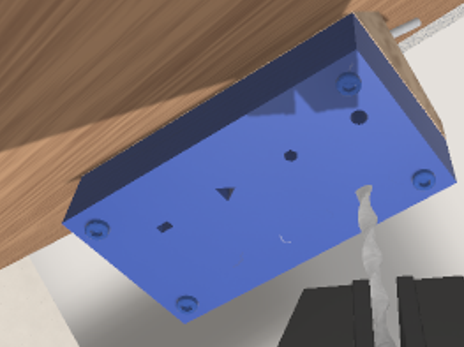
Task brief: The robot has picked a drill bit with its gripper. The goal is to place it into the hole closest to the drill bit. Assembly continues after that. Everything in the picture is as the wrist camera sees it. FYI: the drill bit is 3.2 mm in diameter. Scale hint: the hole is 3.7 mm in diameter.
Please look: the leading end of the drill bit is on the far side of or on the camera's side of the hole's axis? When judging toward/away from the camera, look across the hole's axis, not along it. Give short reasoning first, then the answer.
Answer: Leading end at [364, 189], hole at [359, 117]
Gap along the axis ≈ 28.4 mm
Pushed straight in, it lands at [355, 99]
Its miss has a component of 18.5 px towards the camera
Scale that way ≈ 4.04 px/mm
Offset = 18.5 / 4.04 = 4.6 mm
Answer: camera's side
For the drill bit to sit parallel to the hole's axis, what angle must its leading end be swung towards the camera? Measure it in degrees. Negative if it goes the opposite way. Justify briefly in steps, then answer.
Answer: If it were straight, the drill bit would be seen about 40° from end-on
It's seen about 44° from end-on
Its tail end leans 44 - 40 = 4° away from the camera, so its leading end points towards the camera
Answer: -4
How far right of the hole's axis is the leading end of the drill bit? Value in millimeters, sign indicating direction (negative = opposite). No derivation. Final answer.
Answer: -0.3
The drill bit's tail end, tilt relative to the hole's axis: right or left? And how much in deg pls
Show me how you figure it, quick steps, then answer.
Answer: Leading end at [364, 189]
30 mm back along its center line: [383, 341]
If it were straight, that would be at [377, 332]
The difference has a component of 5.8 px right
At about 7.32 px/mm, that's 5.8 / 7.32 = 0.8 mm
Its tail end leans asin(0.8 / 30) = 2° that way, so its leading end points left
Answer: right, 2 deg
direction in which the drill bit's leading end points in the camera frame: [-0.10, -0.59, 0.80]
